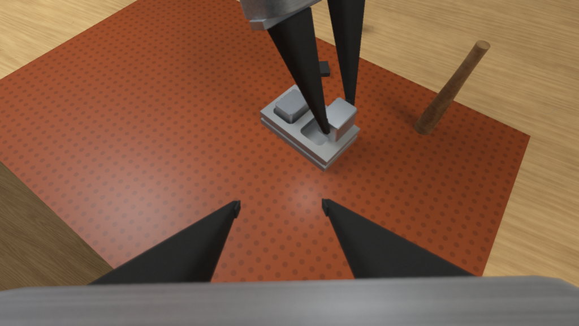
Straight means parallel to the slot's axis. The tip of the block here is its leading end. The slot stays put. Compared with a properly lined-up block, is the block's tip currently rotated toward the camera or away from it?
The tip is rotated 5° away from the camera.
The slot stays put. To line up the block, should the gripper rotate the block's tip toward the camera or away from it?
Rotate the tip 5° toward the camera.
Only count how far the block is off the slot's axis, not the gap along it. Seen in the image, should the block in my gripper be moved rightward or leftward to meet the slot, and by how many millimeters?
Leftward, 14.8 mm
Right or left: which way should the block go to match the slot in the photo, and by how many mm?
Left, 14.8 mm
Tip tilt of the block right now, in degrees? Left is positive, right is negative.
-5°
